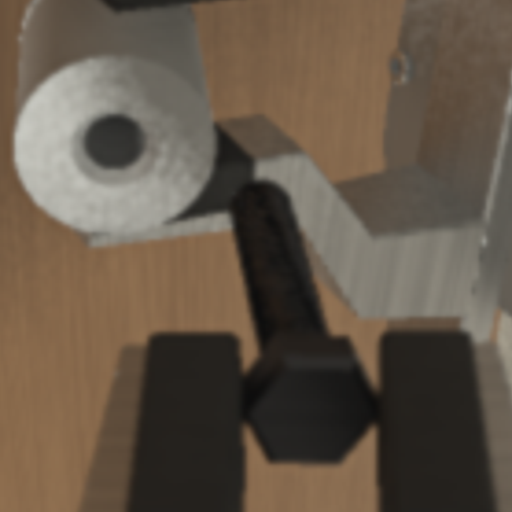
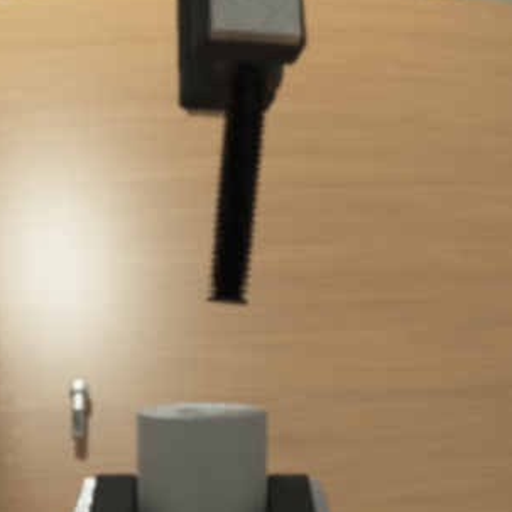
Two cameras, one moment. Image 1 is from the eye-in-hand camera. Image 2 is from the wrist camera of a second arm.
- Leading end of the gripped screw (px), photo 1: [259, 206]
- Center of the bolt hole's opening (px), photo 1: [115, 148]
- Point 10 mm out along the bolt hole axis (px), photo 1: [118, 197]
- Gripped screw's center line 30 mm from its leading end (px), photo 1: [301, 372]
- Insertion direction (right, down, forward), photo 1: [-0.14, -0.51, 0.85]
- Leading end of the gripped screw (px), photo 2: [227, 303]
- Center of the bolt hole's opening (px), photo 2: [202, 410]
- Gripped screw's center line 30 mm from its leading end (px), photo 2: [246, 94]
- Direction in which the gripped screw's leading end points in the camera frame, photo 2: [-0.09, 0.98, 0.15]
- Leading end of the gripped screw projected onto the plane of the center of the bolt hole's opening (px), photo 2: [226, 421]
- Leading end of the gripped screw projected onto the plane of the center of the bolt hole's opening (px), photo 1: [242, 124]

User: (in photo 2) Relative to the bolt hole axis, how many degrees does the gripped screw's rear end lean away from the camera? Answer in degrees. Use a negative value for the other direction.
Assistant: 1

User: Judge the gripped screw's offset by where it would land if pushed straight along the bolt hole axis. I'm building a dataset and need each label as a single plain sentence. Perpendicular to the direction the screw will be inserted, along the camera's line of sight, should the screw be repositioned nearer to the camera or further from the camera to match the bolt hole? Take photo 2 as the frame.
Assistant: It should be repositioned further from the camera.

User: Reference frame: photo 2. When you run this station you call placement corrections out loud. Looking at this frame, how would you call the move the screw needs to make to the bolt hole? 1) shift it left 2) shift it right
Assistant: 1

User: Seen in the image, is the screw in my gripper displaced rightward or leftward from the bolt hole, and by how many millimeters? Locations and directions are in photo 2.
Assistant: Rightward, 3.6 mm

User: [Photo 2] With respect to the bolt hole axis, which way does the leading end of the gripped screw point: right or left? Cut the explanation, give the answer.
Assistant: Left

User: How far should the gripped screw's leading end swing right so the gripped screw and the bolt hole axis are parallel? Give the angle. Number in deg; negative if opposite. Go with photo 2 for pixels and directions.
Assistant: 5

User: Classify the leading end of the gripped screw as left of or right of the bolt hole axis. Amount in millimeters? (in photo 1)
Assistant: Right, 13.2 mm
